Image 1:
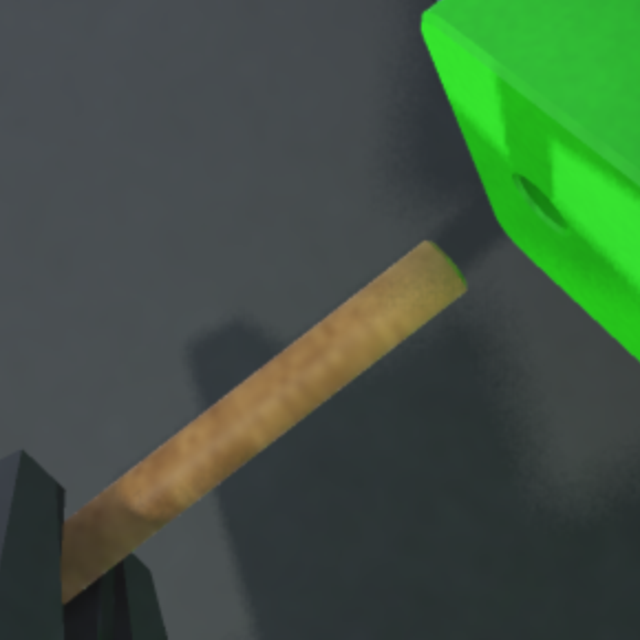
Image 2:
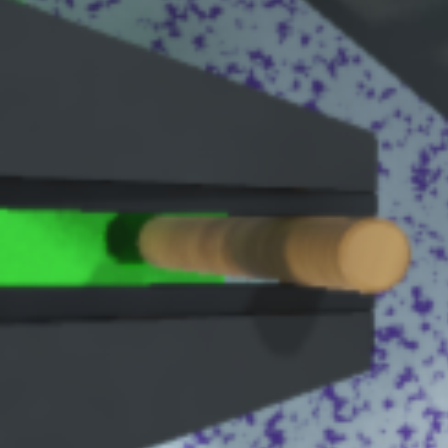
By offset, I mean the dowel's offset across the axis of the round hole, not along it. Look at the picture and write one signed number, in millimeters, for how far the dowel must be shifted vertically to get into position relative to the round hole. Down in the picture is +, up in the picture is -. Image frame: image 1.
+1 mm
